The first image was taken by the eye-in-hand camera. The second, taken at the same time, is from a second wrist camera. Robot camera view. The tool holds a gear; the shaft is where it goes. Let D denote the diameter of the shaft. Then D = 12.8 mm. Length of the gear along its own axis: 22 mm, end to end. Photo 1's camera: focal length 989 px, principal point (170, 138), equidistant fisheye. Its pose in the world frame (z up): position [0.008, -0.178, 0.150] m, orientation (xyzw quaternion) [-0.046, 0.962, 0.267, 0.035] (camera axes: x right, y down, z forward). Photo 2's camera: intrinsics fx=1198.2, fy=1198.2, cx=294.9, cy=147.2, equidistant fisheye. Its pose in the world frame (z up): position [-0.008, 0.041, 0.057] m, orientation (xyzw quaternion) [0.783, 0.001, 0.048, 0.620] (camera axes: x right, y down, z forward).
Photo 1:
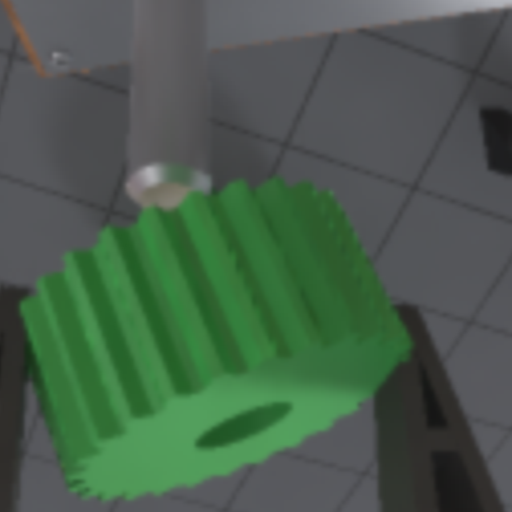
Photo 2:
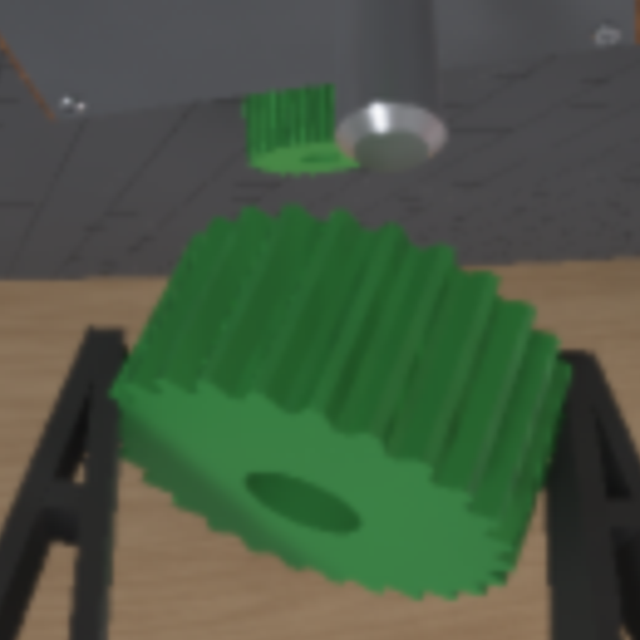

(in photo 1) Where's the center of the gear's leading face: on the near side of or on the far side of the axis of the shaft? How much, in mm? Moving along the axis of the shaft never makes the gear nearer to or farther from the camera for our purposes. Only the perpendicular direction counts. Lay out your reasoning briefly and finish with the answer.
Photo 1: leading end at (183, 281), shaft at (168, 199)
Photo 2: leading end at (372, 337), shaft at (391, 151)
Let g be the gap along the axis, d the offset away from photo 1's camera, and s the offset to the right in photo 1
s ≈ 2.1 mm
In photo 1 it looks 11.0 mm out along the axis: 0.83 g + 0.56 d = 11.0
In photo 2 it looks 21.0 mm out along the axis: 0.83 g - 0.56 d - 0.05 s = 21.0
Solving: g = 19.3 mm, d = -9.0 mm
Answer: Near side, 9.0 mm
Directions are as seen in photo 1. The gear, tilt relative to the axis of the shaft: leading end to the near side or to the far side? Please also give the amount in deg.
Near side, 4°
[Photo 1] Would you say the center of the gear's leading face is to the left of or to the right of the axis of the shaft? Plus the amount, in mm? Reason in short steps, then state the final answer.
Leading end at (183, 281), shaft at (168, 199)
Gap along the axis ≈ 19.4 mm
Pushed straight on, it lands at (183, 164)
Its miss has a component of 14.4 px right
Scale that way ≈ 6.75 px/mm
Offset = 14.4 / 6.75 = 2.1 mm
Answer: Right, 2.1 mm
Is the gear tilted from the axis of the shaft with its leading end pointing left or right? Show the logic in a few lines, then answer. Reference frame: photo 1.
Leading end at (183, 281)
20 mm back along its center line: (239, 415)
If it were straight, that would be at (183, 421)
The difference has a component of 57.1 px right
At about 8.03 px/mm, that's 57.1 / 8.03 = 7.1 mm
Its tail end leans asin(7.1 / 20) = 21° that way, so its leading end points left
Answer: Left
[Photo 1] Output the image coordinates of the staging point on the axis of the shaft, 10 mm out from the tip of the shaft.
(167, 255)
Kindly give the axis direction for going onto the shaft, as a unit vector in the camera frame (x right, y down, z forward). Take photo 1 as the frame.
[0.01, -0.79, 0.61]
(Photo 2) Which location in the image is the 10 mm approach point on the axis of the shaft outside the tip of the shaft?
(393, 226)
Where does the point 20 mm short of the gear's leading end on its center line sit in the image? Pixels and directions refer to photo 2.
(307, 490)
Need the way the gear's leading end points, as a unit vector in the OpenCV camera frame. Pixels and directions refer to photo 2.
[0.37, -0.73, 0.58]
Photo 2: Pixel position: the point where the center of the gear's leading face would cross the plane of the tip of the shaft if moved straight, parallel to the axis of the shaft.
(368, 192)
